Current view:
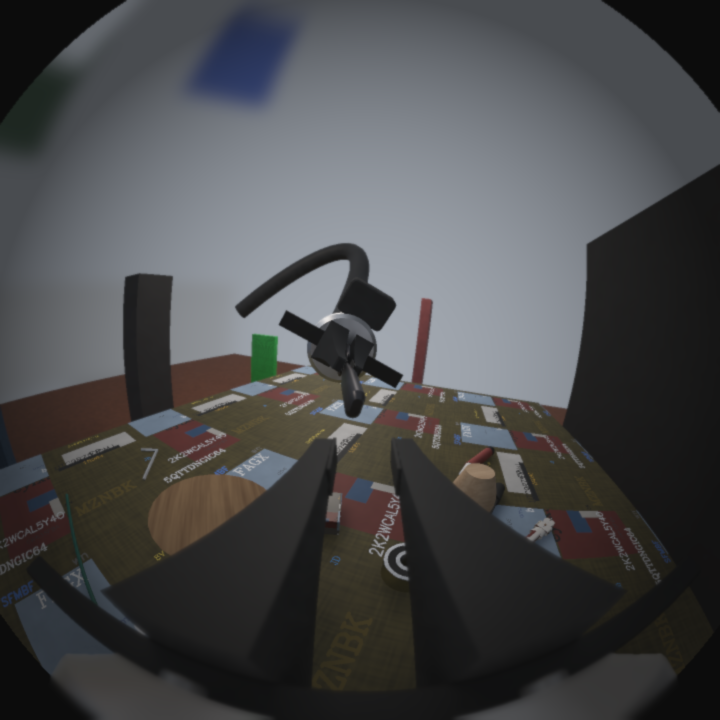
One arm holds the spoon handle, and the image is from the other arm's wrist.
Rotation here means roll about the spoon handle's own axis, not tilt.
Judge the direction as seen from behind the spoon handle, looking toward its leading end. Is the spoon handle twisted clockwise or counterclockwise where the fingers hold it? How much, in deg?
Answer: Clockwise, 11°
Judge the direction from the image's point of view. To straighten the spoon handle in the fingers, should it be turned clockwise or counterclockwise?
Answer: Clockwise
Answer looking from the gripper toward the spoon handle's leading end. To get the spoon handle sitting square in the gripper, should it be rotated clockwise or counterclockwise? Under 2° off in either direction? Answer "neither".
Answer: Counterclockwise
